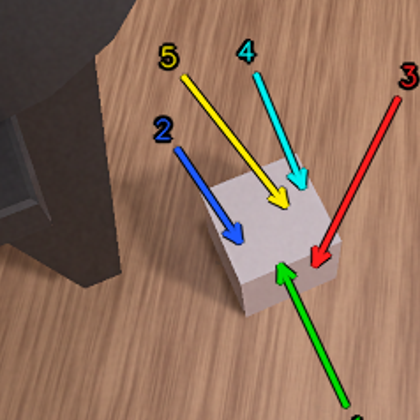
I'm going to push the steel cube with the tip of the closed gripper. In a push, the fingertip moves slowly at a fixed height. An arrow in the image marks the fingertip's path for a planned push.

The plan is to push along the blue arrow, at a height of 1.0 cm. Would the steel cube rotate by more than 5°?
Yes.
